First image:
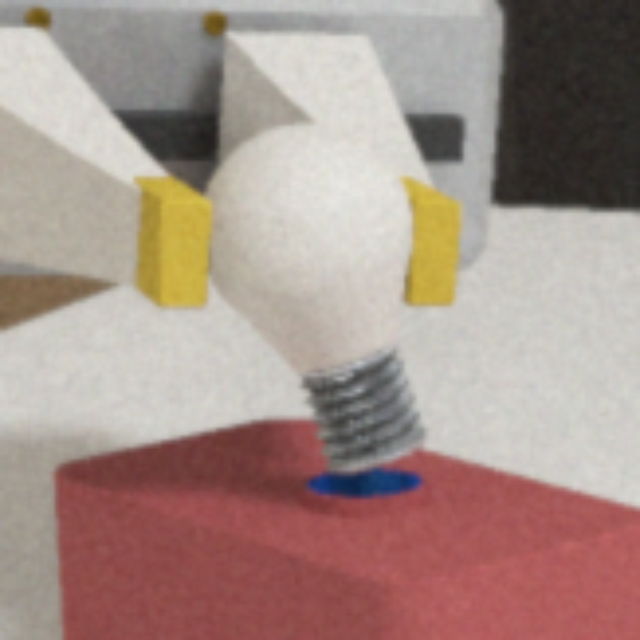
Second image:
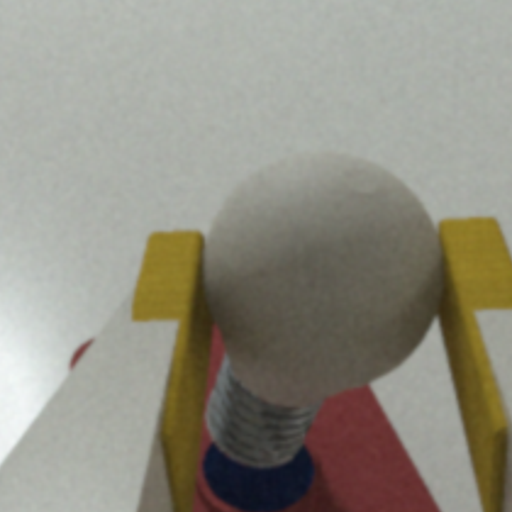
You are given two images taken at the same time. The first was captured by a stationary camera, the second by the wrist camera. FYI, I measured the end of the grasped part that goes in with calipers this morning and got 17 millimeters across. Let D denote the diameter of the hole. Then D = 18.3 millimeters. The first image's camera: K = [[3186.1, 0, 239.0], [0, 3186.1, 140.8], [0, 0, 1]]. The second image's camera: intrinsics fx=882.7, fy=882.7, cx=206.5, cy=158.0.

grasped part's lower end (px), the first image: (377, 455)
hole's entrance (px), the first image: (365, 482)
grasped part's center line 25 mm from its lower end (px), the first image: (329, 304)
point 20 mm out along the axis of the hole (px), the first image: (360, 358)
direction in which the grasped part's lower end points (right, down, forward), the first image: [0.31, 0.94, 0.12]
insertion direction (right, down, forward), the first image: [0.04, 0.99, 0.15]
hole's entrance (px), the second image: (258, 466)
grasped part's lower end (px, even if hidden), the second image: (253, 425)
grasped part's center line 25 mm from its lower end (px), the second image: (296, 325)
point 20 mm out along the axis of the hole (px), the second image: (260, 376)
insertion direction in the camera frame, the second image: [0.01, 0.86, 0.51]
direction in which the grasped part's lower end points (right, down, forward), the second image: [-0.22, 0.77, 0.60]
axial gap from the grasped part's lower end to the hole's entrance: 5.2 mm
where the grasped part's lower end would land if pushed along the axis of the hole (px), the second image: (253, 447)
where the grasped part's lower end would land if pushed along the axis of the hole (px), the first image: (379, 487)
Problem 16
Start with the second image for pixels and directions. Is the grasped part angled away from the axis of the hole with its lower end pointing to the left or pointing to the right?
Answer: left
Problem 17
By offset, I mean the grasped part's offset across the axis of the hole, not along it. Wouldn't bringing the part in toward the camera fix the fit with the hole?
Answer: Yes
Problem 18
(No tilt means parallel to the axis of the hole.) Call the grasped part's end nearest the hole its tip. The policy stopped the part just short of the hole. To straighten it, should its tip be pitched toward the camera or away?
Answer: Its tip should be pitched toward the camera.
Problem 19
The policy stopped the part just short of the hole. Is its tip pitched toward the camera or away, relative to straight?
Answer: Its tip is pitched away from the camera.
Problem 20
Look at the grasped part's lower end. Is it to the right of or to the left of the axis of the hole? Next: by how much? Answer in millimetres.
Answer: 0.9 mm left
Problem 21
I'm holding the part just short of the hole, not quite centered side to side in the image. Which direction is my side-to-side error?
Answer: Leftward.
